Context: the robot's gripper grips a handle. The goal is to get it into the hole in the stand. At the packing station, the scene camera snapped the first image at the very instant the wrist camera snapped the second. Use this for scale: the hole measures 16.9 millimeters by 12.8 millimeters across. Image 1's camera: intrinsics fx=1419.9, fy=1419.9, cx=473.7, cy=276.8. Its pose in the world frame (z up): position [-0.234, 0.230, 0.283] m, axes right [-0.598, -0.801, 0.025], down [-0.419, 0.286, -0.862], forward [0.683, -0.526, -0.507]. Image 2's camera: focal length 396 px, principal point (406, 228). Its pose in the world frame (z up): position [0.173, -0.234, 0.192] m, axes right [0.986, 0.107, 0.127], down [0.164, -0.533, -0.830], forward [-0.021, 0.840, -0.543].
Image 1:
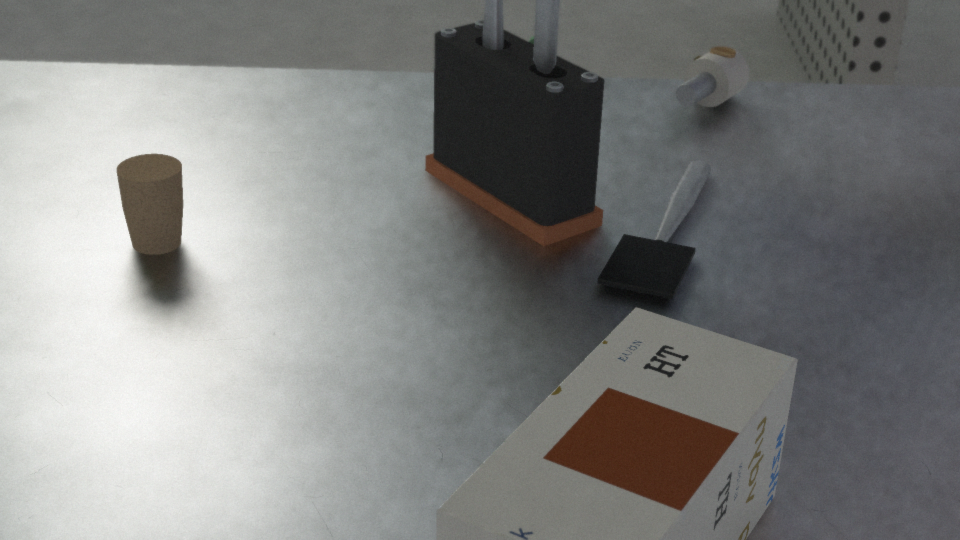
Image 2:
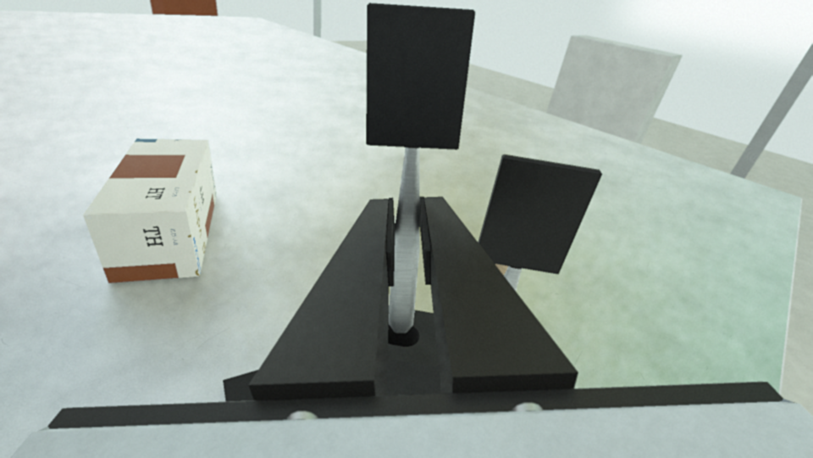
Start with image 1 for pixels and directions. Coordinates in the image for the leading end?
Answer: (544, 70)

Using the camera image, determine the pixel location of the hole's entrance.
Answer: (548, 70)

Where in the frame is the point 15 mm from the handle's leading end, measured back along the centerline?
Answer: (545, 36)

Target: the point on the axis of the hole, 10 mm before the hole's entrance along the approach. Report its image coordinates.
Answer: (549, 47)

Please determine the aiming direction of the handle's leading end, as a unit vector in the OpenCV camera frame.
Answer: [-0.02, 0.81, 0.59]

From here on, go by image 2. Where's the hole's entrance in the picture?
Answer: (399, 333)

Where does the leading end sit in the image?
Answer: (400, 329)

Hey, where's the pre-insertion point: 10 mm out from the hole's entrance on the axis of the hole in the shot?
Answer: (402, 316)

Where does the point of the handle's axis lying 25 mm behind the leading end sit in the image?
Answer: (403, 281)

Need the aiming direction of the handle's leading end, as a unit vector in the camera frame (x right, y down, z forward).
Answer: [-0.06, 0.87, 0.48]

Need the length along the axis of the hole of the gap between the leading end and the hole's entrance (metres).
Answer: 0.000

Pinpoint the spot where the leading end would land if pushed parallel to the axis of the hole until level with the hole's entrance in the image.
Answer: (400, 330)

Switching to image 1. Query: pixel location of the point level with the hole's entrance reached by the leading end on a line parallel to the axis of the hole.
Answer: (544, 71)

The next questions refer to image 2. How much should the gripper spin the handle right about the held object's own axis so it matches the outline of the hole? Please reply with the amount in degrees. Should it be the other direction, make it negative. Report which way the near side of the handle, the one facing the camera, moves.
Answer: -7

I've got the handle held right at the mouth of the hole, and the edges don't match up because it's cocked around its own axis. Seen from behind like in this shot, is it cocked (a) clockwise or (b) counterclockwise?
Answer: b

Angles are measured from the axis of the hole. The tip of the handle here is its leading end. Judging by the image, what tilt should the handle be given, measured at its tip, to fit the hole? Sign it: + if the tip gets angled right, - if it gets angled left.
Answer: -5°

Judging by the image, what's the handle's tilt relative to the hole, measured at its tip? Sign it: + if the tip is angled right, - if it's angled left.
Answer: 5°

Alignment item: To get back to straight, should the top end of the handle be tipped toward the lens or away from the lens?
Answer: The top end should be tipped 4° toward the lens.

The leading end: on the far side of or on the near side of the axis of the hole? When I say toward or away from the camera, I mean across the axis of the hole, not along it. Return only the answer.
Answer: Far side

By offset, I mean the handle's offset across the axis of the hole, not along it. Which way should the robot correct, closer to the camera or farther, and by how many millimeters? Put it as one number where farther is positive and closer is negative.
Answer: -2 mm

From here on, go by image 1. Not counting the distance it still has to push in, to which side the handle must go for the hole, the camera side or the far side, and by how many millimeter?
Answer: To the far side, 1 mm.

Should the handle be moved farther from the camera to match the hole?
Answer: Yes
